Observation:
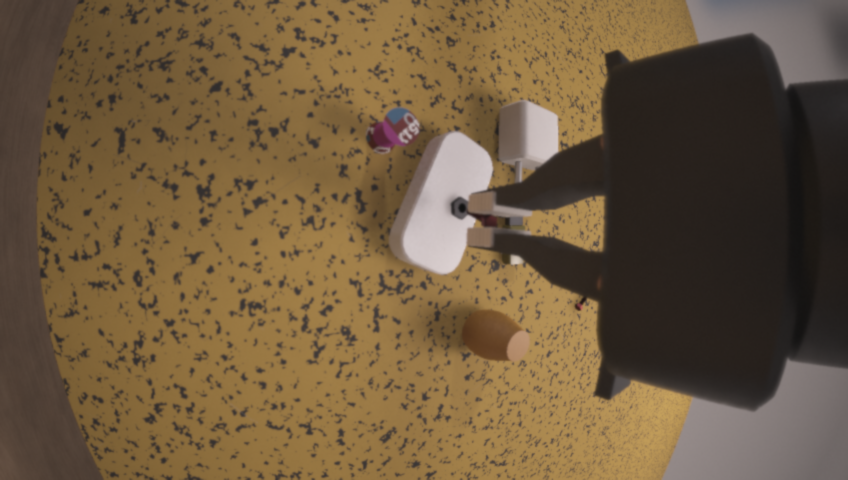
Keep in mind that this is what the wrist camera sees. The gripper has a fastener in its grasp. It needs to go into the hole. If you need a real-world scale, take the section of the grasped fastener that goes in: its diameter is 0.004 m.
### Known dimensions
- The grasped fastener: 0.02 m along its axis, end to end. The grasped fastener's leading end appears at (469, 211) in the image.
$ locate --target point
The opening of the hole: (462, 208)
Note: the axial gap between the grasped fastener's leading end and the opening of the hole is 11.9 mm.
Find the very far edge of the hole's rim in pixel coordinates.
(466, 208)
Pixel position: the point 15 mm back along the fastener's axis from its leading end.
(485, 219)
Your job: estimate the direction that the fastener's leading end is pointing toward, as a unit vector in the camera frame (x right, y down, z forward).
[-0.33, -0.31, 0.89]
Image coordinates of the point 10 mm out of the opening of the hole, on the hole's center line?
(474, 207)
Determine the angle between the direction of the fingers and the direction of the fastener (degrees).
19.6 degrees
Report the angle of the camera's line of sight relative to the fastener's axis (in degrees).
30.8 degrees
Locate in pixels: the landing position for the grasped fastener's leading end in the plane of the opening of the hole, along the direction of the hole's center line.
(455, 211)
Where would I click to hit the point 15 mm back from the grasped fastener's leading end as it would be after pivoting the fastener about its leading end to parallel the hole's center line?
(491, 210)
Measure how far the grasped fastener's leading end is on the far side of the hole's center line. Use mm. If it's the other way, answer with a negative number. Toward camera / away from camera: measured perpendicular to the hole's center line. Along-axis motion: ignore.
-4.5
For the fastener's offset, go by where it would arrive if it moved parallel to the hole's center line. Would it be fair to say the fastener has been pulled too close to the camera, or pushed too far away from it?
pulled
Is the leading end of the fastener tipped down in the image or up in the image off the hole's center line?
Up
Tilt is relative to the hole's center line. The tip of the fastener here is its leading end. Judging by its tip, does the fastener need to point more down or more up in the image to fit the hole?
down
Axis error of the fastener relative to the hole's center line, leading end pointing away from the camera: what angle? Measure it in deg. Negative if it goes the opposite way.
10.9
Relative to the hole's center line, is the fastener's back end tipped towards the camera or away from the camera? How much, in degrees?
Towards, 10.9 degrees
